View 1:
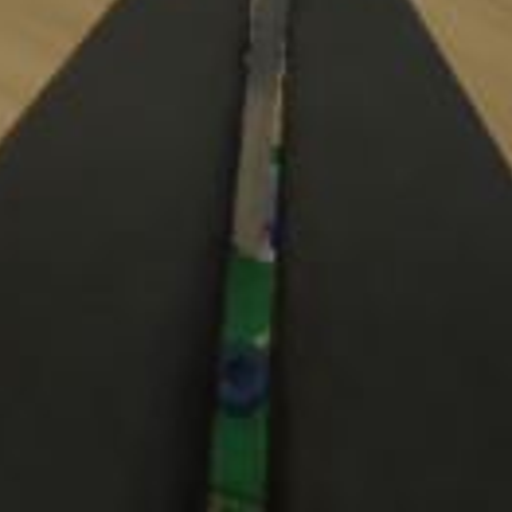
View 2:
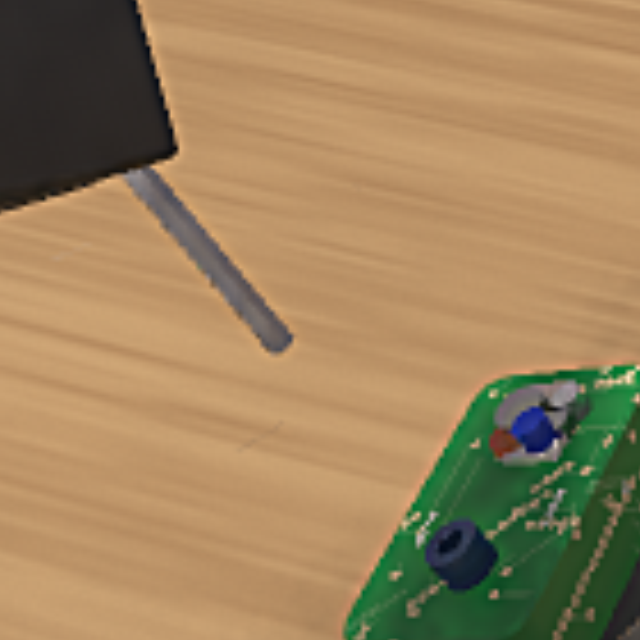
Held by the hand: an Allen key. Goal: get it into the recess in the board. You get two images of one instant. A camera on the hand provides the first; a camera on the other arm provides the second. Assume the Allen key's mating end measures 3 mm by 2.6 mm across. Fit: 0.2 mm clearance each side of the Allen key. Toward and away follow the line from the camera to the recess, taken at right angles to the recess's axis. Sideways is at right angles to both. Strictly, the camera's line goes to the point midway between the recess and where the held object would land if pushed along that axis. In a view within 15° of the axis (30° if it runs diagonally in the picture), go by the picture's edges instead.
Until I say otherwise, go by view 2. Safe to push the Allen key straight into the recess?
Not yet. Turn the Allen key 10.6° clockwise, as seen from its back end. Then push it straight in.
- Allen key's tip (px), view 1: (245, 235)
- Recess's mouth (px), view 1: (239, 371)
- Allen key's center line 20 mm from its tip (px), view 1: (257, 132)
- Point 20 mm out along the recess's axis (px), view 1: (244, 292)
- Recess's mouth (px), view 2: (449, 541)
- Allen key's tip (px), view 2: (282, 345)
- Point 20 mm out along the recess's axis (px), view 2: (347, 423)
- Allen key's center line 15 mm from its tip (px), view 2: (196, 243)
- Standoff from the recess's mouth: 31.7 mm
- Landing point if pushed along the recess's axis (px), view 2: (449, 539)
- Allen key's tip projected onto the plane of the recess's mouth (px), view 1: (237, 367)
